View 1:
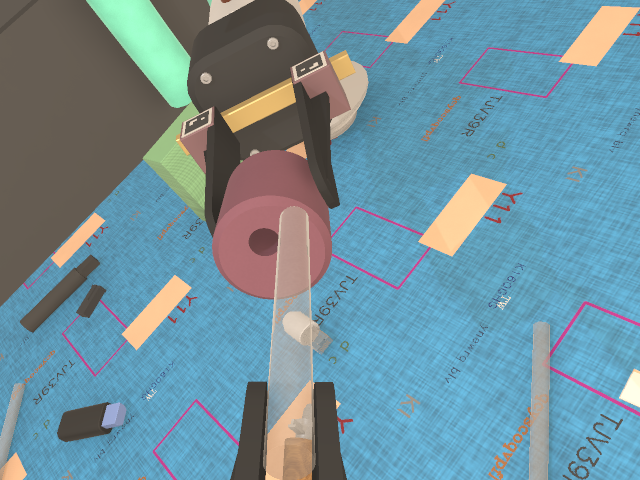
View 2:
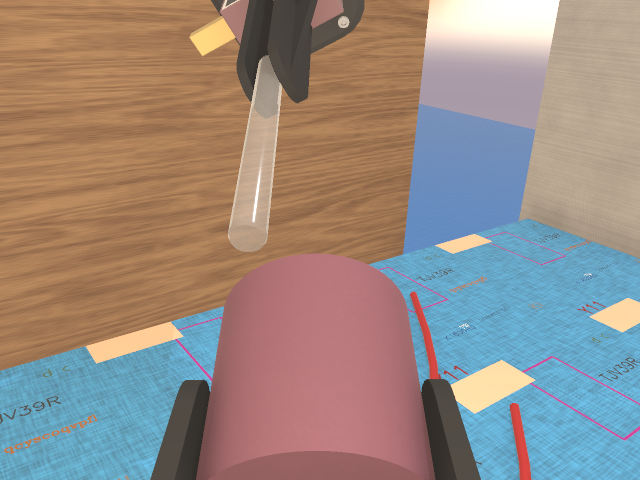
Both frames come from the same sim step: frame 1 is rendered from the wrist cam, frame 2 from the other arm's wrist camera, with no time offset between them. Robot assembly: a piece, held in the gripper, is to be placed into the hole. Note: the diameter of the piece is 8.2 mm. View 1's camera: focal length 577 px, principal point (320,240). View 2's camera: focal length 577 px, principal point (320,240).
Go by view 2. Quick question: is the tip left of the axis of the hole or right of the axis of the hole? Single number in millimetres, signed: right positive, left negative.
-15
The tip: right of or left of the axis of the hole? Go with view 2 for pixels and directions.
left
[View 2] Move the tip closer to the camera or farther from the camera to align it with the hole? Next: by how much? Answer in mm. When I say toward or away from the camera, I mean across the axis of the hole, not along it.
farther, 6 mm
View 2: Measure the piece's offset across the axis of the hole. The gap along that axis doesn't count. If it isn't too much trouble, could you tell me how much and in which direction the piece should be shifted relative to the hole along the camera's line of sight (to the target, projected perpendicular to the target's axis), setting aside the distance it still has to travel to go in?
6 mm away from the camera
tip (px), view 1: (294,217)
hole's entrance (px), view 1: (264,242)
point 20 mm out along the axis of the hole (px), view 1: (260,277)
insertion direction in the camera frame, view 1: [-0.03, -0.48, 0.87]
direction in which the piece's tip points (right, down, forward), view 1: [-0.03, -0.48, 0.87]
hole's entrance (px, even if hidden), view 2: (316,298)
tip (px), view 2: (247,238)
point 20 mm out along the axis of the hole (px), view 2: (316,235)
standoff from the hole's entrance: 10 mm
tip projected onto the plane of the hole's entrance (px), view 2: (242,270)
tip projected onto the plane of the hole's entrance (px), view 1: (294,203)
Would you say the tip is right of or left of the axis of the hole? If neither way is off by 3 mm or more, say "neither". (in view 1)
right
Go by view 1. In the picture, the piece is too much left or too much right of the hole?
Too much right
